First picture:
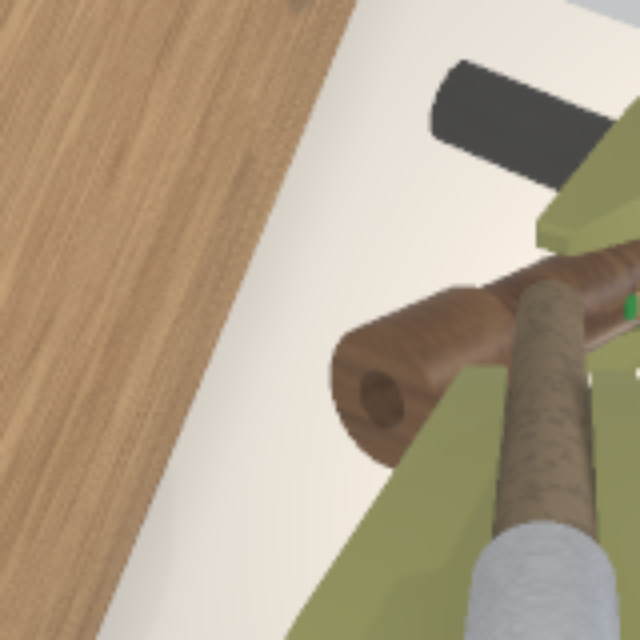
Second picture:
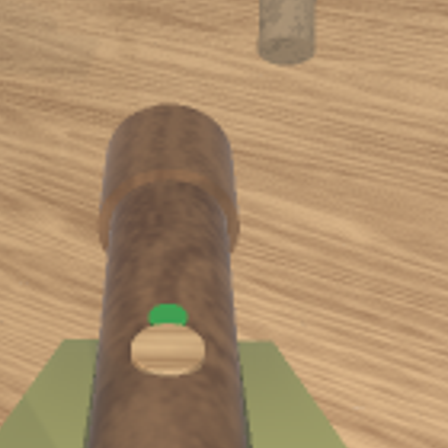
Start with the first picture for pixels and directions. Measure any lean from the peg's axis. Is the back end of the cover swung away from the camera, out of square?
No
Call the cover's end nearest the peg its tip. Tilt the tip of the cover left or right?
Right
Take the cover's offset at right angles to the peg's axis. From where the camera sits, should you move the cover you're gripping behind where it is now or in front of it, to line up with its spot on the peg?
In front
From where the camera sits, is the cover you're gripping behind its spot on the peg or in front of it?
Behind
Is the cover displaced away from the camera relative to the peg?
Yes
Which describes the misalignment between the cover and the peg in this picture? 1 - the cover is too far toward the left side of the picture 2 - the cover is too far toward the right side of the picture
1
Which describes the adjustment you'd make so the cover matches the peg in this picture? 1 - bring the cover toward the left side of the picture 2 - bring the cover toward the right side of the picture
2
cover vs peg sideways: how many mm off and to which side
16 mm, left
